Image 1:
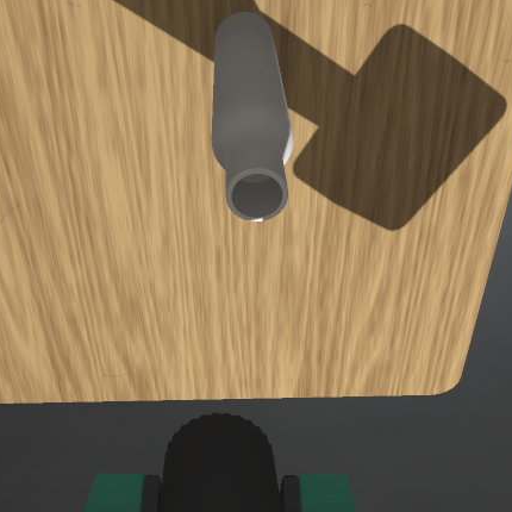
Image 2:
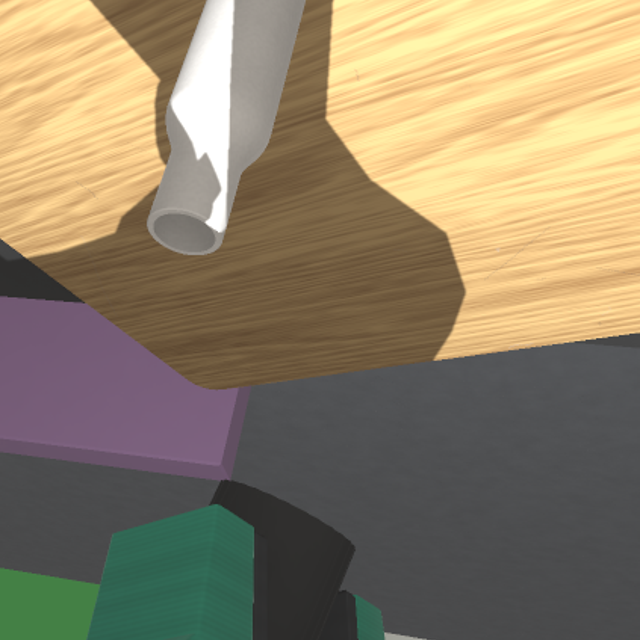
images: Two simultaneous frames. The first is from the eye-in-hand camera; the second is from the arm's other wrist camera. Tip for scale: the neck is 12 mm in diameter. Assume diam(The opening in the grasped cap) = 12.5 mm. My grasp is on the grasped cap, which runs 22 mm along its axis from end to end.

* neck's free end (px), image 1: [257, 196]
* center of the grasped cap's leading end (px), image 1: [219, 459]
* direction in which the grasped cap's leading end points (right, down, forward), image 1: [-0.03, -0.29, 0.96]
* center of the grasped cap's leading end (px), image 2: [287, 515]
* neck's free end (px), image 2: [184, 233]
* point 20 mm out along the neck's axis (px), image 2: [148, 346]
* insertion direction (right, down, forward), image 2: [0.19, -0.79, 0.59]
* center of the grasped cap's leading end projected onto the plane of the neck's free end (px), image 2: [337, 230]
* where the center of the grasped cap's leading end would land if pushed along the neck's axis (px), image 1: [220, 289]

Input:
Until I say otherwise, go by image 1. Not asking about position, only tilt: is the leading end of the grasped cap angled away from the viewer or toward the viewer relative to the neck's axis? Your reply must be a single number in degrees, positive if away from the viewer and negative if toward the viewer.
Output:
17

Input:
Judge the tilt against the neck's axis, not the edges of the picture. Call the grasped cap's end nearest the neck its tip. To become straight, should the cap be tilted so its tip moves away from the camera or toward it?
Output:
It should be tilted so its tip moves toward the camera.

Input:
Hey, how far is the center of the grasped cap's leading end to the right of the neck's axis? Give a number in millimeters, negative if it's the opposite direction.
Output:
-8.0

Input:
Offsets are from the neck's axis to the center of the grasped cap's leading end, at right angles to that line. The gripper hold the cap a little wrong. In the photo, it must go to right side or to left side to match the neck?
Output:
Right side

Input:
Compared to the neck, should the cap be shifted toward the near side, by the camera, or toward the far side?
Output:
Toward the near side, 23.0 mm.
